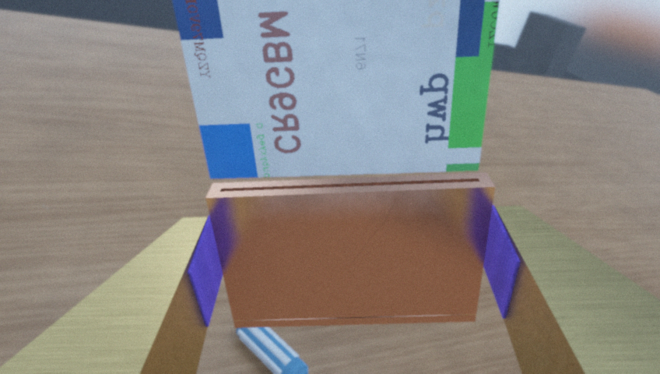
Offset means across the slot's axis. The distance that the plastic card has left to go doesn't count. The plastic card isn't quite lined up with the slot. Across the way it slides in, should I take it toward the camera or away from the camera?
away

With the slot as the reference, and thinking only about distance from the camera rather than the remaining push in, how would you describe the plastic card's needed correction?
Further from the camera

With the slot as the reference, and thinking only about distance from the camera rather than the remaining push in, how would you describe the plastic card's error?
Closer to the camera than the target

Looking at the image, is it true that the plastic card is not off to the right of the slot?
Yes

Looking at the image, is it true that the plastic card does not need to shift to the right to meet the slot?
No

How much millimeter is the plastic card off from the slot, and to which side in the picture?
1.2 mm to the left
